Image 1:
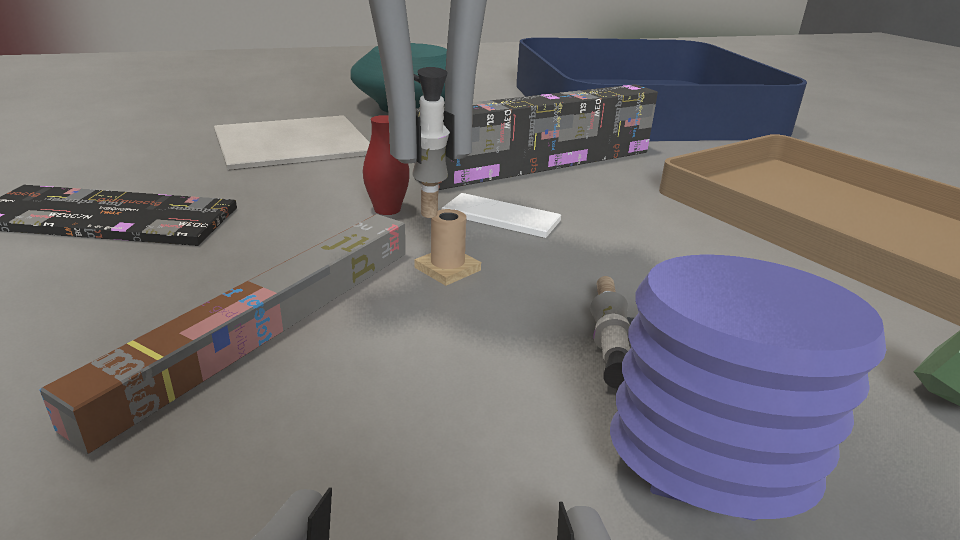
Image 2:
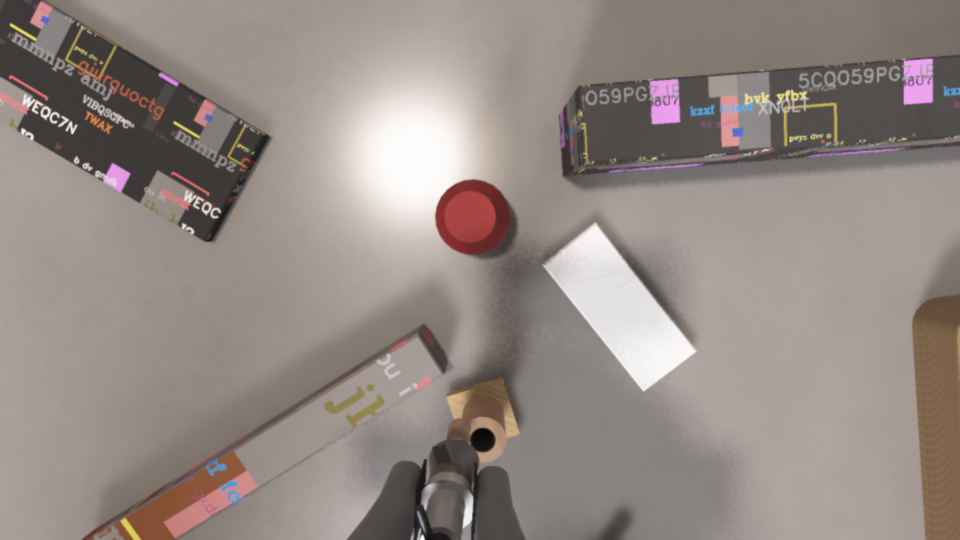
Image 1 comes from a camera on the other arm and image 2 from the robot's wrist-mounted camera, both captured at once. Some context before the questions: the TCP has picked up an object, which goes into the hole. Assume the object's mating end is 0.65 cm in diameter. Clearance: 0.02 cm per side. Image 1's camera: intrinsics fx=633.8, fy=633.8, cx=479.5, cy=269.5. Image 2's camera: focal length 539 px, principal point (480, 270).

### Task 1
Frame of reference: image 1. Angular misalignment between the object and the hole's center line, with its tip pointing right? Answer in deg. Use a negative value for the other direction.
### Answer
-1
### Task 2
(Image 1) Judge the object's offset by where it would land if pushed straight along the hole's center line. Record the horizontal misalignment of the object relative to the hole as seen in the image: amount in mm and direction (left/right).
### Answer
7.7 mm left
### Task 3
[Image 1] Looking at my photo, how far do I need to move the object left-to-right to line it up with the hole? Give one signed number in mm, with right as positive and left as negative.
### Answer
+7.7 mm
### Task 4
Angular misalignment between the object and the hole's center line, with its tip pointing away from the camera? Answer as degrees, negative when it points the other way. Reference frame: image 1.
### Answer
8
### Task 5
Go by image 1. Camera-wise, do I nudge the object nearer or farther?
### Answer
nearer
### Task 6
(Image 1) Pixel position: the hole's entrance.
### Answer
(448, 216)
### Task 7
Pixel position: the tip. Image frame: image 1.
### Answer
(429, 213)
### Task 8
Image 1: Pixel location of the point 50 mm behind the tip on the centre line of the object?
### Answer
(432, 90)
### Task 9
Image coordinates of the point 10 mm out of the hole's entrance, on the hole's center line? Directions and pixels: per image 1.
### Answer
(449, 192)
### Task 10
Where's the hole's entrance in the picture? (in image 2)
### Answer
(482, 439)
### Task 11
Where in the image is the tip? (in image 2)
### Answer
(459, 427)
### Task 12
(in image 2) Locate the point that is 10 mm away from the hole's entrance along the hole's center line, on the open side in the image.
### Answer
(482, 454)
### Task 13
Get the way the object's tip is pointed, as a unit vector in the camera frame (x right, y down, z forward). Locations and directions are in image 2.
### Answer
[0.05, -0.22, 0.97]
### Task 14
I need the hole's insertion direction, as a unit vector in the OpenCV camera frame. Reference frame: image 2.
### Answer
[0.01, -0.09, 1.00]
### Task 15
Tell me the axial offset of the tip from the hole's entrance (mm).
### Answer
0.6 mm
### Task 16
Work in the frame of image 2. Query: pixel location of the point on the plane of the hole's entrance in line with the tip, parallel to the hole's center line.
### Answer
(460, 427)
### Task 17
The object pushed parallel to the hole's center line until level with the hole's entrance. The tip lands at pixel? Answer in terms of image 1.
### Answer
(429, 215)
